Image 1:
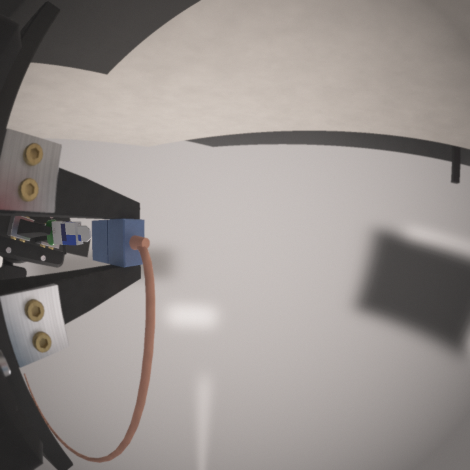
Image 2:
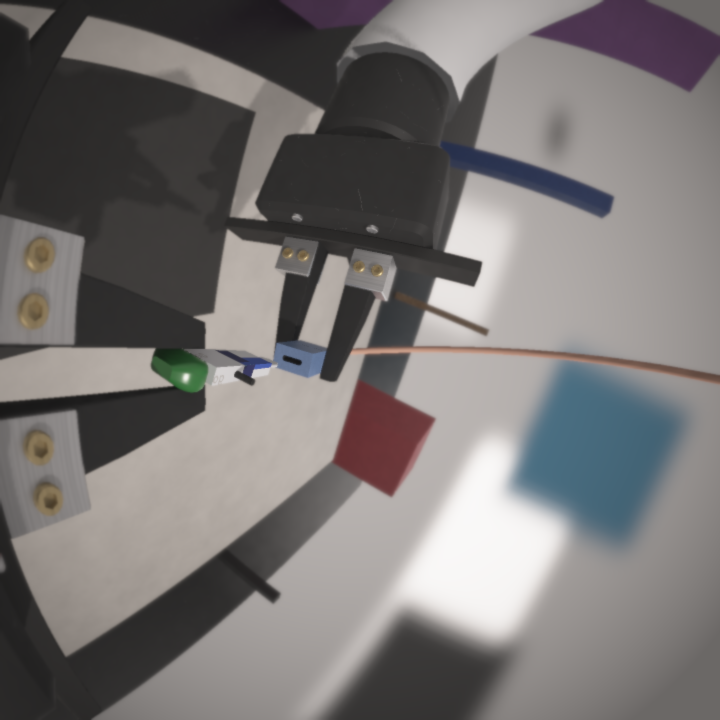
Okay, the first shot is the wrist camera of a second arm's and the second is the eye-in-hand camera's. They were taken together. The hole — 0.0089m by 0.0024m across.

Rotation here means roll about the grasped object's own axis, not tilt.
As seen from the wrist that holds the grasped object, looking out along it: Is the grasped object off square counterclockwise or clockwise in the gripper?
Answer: clockwise
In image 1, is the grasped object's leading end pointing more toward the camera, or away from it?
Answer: toward
